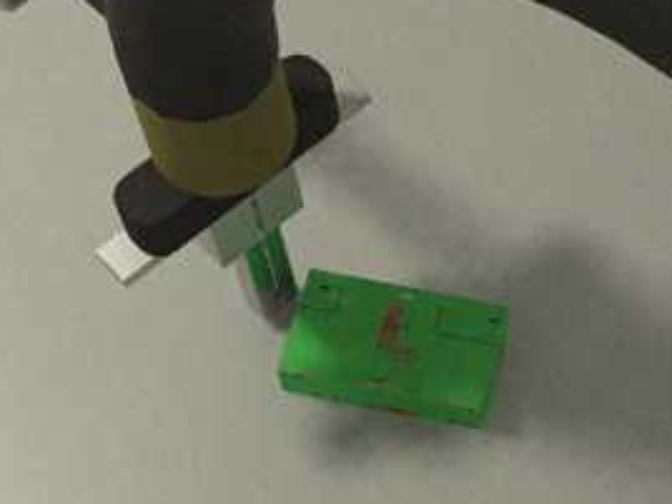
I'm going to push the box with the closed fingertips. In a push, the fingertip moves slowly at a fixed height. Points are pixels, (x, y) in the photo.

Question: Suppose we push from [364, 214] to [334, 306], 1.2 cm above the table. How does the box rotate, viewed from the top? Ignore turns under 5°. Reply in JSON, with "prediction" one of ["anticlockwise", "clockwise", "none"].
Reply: {"prediction": "anticlockwise"}
